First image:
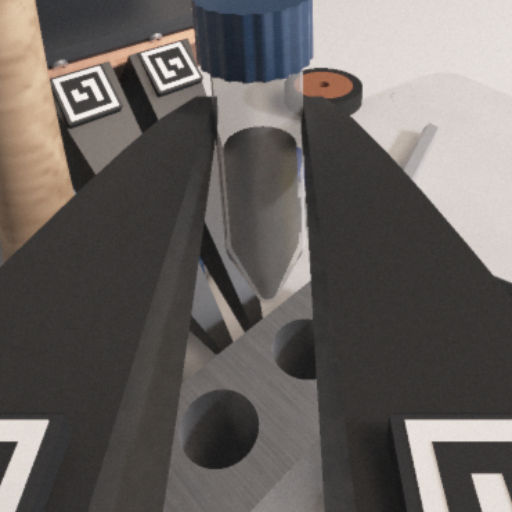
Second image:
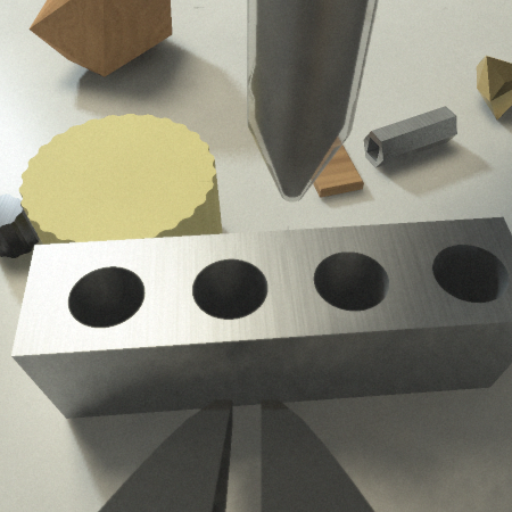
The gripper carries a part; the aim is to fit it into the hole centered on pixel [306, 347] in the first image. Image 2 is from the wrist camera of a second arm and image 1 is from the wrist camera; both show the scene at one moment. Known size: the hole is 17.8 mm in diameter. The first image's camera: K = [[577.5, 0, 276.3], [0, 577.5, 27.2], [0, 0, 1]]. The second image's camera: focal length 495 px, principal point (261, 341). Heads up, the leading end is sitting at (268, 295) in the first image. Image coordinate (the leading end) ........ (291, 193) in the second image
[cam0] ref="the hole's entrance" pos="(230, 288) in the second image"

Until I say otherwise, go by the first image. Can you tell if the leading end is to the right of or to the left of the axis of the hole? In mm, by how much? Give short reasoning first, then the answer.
Leading end at (268, 295), hole at (306, 347)
Gap along the axis ≈ 27.3 mm
Pushed straight in, it lands at (269, 382)
Its miss has a component of 37.0 px to the left
Scale that way ≈ 4.02 px/mm
Offset = 37.0 / 4.02 = 9.2 mm
=> Left, 9.2 mm
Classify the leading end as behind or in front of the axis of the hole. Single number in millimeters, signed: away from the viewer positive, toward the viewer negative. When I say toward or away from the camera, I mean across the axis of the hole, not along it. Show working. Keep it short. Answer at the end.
The first image: leading end at (268, 295), hole at (306, 347)
The second image: leading end at (291, 193), hole at (230, 288)
Let g be the gap along the axis, d the offset away from the first image's camera, and s the offset to the right in the first image
s ≈ -9.2 mm
In the first image it looks 9.9 mm out along the axis: 0.64 g + 0.77 d + 0.03 s = 9.9
In the second image it looks 16.5 mm out along the axis: 0.61 g - 0.54 d + 0.58 s = 16.5
Solving: g = 27.4 mm, d = -9.5 mm
=> -9.5
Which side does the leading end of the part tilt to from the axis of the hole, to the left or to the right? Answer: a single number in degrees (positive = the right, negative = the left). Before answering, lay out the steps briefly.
Leading end at (268, 295)
50 mm back along its center line: (257, 100)
If it were straight, that would be at (264, 97)
The difference has a component of 6.2 px to the left
At about 5.2 px/mm, that's 6.2 / 5.2 = 1.2 mm
Its rear end leans asin(1.2 / 50) = 1° that way, so its leading end points to the right
=> +1
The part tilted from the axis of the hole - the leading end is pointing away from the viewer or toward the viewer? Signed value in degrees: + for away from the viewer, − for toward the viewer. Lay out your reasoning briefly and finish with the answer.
If it were straight, the part would be seen about 44° from end-on
It's seen about 43° from end-on
Its rear end leans 44 - 43 = 1° toward the viewer, so its leading end points away from the viewer
=> +1
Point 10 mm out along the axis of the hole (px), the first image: (307, 318)
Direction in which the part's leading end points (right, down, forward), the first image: [0.03, 0.92, 0.38]
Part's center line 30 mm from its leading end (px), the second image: (309, 23)
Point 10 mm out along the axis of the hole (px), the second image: (227, 259)
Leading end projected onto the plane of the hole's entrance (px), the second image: (286, 283)
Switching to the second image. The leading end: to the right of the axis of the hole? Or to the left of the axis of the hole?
Right
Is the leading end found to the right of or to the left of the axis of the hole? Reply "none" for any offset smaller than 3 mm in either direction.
Right
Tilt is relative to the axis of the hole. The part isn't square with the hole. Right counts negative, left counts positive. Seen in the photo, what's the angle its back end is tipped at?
-2°
